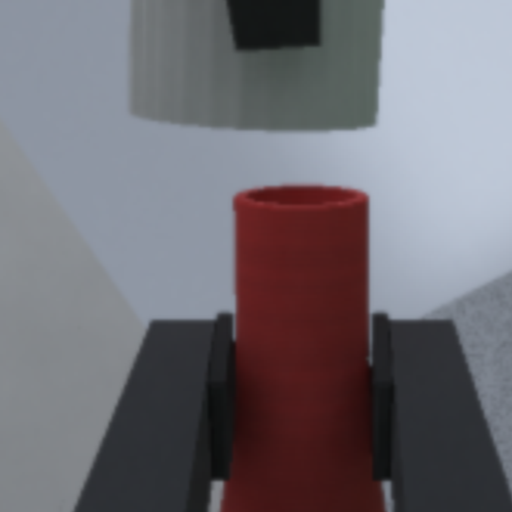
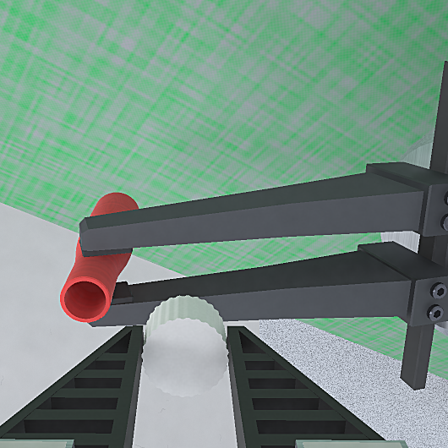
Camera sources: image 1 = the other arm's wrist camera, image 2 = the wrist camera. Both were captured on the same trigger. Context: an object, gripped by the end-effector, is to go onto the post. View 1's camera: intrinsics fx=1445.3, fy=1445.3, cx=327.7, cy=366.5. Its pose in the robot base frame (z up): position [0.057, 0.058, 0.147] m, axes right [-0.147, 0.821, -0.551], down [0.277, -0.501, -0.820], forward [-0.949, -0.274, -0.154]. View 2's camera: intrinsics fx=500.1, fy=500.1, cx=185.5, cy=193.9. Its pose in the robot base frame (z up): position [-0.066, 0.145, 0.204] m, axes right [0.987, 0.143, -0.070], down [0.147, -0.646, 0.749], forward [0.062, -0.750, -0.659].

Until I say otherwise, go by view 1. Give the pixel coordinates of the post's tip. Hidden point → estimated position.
(301, 195)
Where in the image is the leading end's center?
(253, 117)
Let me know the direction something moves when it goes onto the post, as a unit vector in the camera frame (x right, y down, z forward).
[0.00, 0.96, 0.28]
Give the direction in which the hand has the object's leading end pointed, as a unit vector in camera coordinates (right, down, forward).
[-0.05, 0.96, 0.26]
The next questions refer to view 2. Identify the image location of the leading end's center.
(185, 332)
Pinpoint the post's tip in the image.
(85, 300)
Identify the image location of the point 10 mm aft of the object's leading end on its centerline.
(185, 353)
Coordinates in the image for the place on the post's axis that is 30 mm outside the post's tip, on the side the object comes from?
(59, 369)
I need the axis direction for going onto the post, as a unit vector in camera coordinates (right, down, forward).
[-0.02, -0.26, 0.96]
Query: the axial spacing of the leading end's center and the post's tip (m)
0.0104
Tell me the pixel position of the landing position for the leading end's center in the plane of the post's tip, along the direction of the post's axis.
(184, 311)
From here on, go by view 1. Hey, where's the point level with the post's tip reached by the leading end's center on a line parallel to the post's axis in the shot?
(255, 249)
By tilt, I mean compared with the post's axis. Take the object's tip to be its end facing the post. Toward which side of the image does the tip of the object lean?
Left
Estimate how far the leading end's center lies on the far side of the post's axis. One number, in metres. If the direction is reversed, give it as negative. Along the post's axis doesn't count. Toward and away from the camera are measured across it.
-0.0258
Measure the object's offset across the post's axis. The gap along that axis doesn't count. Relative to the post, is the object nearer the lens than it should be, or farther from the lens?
Nearer
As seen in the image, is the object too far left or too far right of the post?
Too far left
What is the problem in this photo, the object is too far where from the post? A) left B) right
A
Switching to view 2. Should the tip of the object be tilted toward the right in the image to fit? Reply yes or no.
no
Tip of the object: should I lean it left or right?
Left.
